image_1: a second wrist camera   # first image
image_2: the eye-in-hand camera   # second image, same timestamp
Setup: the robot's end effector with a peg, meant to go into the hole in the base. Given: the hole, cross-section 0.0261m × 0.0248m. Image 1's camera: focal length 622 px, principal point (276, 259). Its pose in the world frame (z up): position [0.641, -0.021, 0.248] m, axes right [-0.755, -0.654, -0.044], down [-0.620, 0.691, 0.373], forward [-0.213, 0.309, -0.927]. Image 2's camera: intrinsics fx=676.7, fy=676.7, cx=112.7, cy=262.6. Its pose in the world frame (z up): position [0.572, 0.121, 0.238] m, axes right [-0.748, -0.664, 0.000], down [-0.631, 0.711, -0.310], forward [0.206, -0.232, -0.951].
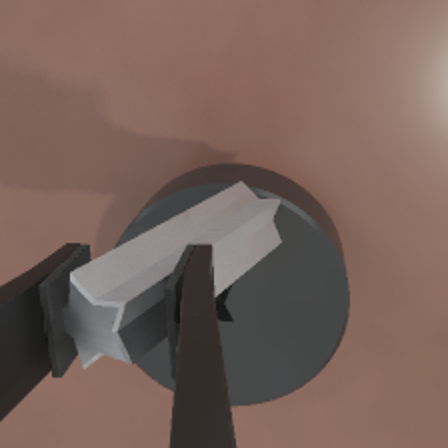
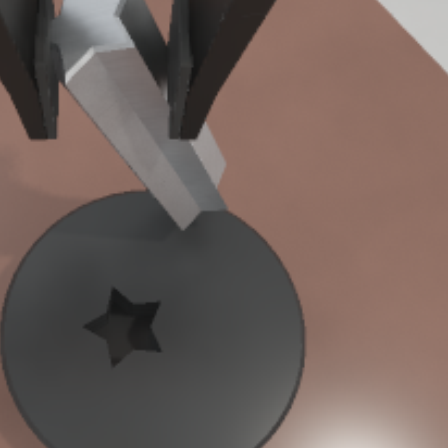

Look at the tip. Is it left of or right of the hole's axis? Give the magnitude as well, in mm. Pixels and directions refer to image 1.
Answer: 8.0 mm right
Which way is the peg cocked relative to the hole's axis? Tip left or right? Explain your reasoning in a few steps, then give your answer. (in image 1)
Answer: Tip at (254, 216)
50 mm back along its center line: (176, 269)
If it were straight, that would be at (240, 274)
The difference has a component of 63.5 px left
At about 3.71 px/mm, that's 63.5 / 3.71 = 17.1 mm
Its tail end leans asin(17.1 / 50) = 20° that way, so its tip points right
So: Right
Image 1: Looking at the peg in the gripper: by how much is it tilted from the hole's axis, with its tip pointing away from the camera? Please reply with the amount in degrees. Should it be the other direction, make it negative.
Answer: -7
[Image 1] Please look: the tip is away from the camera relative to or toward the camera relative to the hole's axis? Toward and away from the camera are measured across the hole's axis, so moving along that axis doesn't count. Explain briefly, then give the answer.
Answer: Image 1: tip at (254, 216), hole at (205, 303)
Image 2: tip at (194, 192), hole at (126, 326)
Let g be the gap along the axis, d the offset away from image 1's camera, and s the offset to the right in image 1
s ≈ 8.0 mm
In image 1 it looks -33.2 mm out along the axis: 0.46 g + 0.89 d - 0.03 s = -33.2
In image 2 it looks 42.8 mm out along the axis: 0.22 g - 0.95 d - 0.22 s = 42.8
Solving: g = 13.2 mm, d = -43.9 mm
So: Toward
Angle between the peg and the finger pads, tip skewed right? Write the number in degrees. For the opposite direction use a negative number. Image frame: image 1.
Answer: 21
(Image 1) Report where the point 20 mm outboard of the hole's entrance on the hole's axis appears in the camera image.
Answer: (196, 327)
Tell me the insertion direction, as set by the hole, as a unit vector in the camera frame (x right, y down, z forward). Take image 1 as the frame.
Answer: [0.04, -0.37, 0.93]
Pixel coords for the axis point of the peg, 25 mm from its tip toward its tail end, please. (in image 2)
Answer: (171, 158)
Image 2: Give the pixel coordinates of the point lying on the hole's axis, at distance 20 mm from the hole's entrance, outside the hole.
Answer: (127, 310)
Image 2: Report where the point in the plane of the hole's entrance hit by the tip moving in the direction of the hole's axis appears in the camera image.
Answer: (190, 209)
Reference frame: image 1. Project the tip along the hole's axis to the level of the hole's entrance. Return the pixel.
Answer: (257, 205)
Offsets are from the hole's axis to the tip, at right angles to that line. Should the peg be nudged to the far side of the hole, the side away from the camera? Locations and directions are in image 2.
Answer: No
